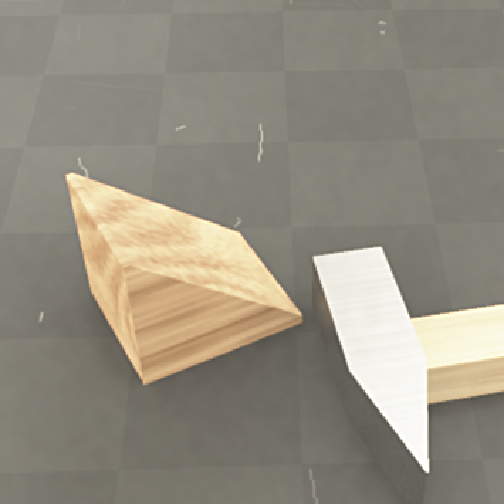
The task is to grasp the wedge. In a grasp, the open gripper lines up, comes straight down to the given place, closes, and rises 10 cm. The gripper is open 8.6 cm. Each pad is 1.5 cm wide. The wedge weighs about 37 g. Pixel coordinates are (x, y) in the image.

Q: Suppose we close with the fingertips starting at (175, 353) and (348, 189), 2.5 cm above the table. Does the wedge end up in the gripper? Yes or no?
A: No
